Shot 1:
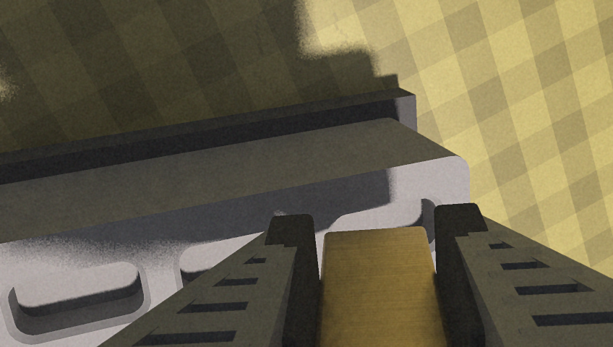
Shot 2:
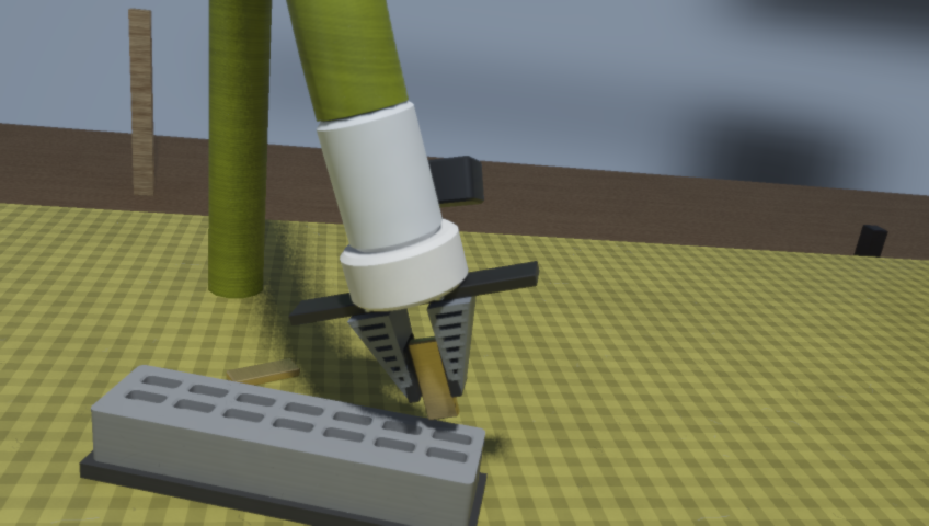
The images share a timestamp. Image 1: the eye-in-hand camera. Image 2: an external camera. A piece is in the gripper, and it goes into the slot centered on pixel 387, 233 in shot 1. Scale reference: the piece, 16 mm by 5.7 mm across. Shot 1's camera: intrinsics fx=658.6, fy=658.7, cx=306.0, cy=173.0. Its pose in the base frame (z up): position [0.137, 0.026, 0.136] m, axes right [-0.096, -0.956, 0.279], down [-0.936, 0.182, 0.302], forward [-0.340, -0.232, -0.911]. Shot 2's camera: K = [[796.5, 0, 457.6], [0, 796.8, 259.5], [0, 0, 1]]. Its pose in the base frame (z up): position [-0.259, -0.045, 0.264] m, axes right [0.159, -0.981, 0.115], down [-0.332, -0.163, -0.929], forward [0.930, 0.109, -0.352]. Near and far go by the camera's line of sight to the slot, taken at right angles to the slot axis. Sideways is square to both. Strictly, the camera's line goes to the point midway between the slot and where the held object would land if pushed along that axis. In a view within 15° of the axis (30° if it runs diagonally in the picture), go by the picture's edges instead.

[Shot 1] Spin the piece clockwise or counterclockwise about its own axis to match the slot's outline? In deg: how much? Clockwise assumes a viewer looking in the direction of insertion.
0 deg
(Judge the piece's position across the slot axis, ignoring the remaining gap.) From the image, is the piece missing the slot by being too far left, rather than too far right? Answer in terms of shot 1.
Yes
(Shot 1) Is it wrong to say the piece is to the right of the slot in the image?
Yes
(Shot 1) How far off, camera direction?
5.9 mm too close to the camera.
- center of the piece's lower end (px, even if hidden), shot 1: (375, 242)
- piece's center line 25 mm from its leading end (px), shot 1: (381, 333)
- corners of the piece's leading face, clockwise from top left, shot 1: (330, 234), (419, 229), (420, 250), (332, 255)
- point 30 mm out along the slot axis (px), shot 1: (476, 320)
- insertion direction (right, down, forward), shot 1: [-0.28, -0.30, 0.91]
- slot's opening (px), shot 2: (452, 435)
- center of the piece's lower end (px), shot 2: (444, 416)
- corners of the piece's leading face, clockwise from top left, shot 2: (431, 416), (458, 412), (457, 416), (430, 420)
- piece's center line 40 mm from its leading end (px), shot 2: (425, 346)
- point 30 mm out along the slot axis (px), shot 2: (459, 384)
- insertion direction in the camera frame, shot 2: [-0.11, 0.93, 0.35]
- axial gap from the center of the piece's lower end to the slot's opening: 8.4 mm
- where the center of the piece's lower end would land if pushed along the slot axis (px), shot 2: (442, 430)
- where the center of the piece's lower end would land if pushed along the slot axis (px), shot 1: (356, 223)
